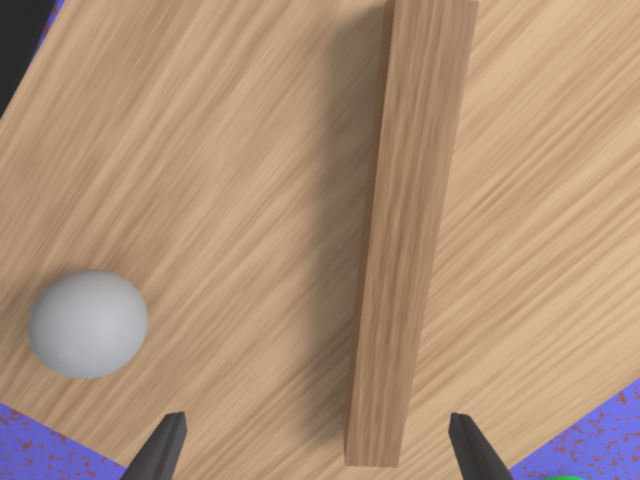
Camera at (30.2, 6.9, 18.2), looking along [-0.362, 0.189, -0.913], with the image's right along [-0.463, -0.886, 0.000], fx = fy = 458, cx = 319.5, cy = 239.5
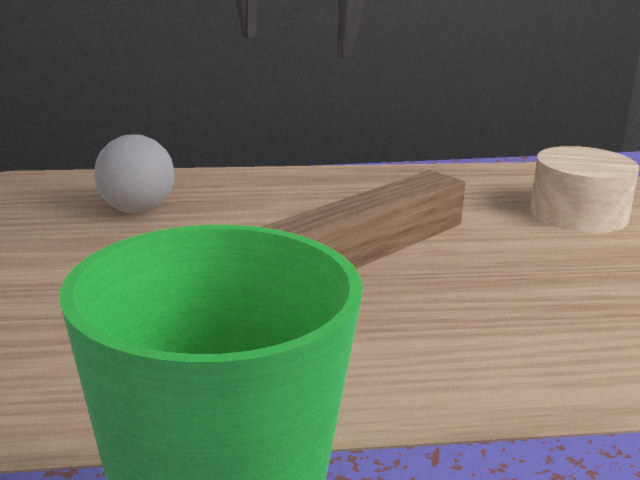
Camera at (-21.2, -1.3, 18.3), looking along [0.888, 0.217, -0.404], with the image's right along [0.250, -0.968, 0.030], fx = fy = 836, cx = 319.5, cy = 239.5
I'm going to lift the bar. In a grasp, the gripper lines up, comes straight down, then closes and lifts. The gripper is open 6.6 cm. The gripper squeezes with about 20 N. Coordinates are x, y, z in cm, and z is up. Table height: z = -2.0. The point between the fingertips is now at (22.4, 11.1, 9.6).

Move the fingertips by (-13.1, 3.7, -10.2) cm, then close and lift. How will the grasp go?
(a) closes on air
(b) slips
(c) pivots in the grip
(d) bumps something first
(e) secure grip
a

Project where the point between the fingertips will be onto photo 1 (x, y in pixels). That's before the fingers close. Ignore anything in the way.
(367, 458)

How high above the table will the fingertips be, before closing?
1.4 cm

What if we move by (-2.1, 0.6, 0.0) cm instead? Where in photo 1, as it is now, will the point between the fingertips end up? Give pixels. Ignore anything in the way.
(335, 479)

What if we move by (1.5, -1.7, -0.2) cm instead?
(351, 350)

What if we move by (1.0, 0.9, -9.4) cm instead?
(289, 247)
